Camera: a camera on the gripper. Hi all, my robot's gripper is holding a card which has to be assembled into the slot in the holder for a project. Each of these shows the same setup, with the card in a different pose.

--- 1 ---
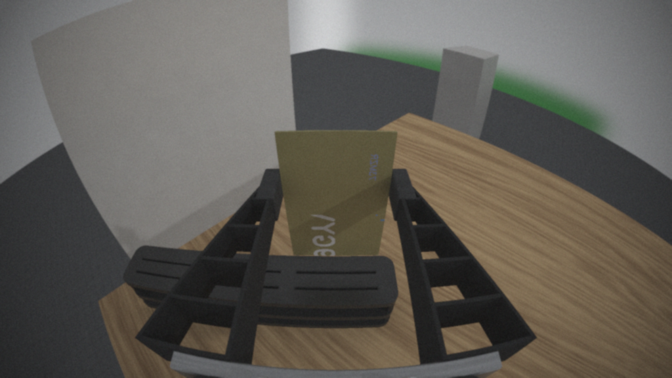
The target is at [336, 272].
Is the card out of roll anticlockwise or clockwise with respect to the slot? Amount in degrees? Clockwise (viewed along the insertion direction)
0°

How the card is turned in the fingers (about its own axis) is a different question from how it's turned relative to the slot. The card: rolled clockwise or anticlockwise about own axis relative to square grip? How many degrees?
0°
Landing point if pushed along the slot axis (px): [336, 272]

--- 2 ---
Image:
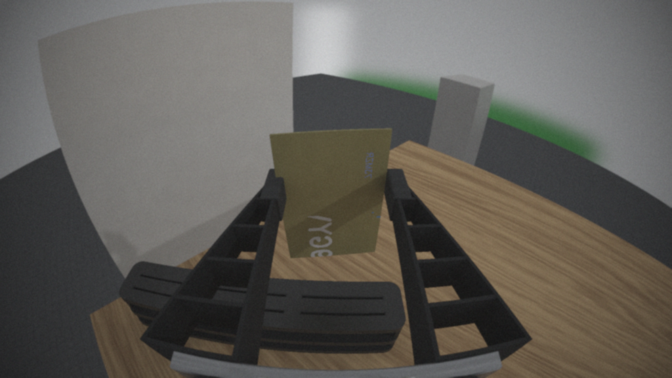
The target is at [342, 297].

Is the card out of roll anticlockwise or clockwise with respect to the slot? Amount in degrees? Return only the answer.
Anticlockwise, 6°

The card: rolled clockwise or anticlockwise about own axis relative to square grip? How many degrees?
Anticlockwise, 6°
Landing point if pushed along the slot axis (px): [331, 282]

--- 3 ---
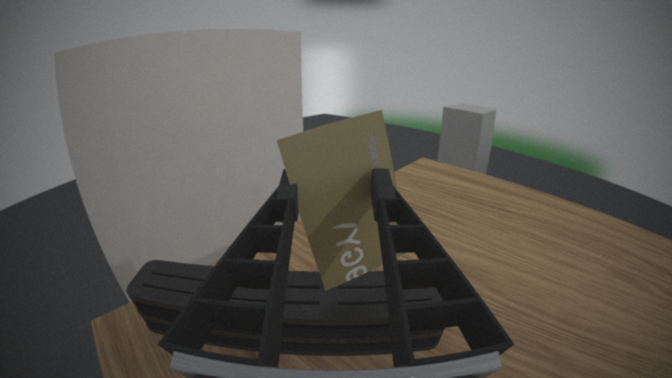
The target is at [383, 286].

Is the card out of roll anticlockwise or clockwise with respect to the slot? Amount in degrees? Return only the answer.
Anticlockwise, 22°

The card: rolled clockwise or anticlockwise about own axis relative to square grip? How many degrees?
Anticlockwise, 22°
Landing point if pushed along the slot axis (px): [366, 286]

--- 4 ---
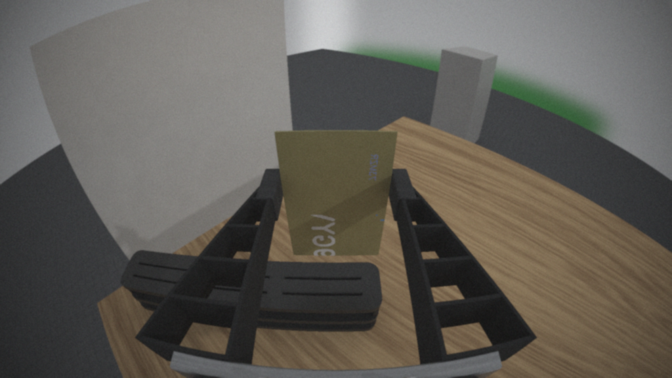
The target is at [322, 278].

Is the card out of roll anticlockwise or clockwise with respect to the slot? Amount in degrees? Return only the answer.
0°

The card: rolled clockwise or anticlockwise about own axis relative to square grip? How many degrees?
0°
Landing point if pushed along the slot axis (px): [335, 278]

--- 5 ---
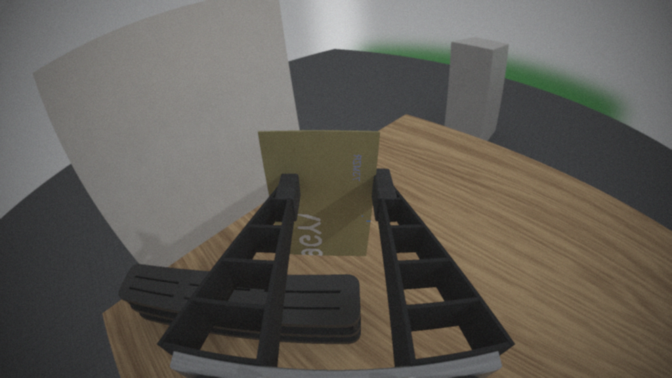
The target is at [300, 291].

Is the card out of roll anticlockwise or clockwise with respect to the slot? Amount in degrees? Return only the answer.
0°

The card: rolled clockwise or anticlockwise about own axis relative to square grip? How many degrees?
Clockwise, 1°
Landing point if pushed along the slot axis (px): [328, 279]

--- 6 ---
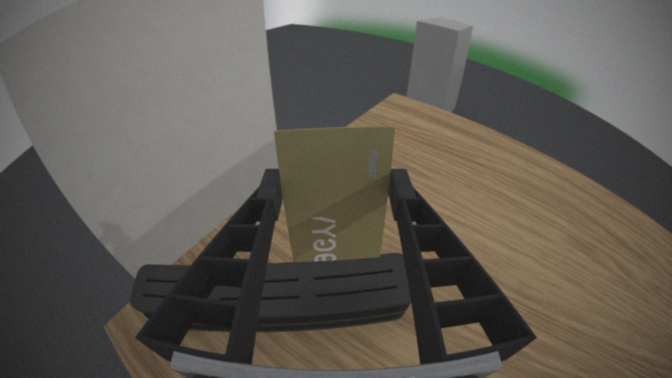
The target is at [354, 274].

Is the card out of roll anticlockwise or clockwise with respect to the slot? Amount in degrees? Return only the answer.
Clockwise, 2°

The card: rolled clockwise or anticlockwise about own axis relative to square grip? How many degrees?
Anticlockwise, 4°
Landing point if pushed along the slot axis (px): [336, 276]
